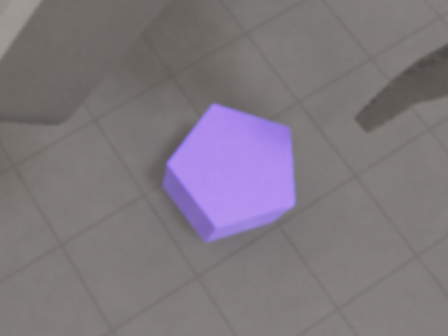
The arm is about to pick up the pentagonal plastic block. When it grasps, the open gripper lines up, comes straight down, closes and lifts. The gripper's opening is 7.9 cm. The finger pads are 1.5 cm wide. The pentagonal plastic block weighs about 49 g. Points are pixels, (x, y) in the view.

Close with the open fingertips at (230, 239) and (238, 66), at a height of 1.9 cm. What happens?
It's held firmly, and lifts cleanly.
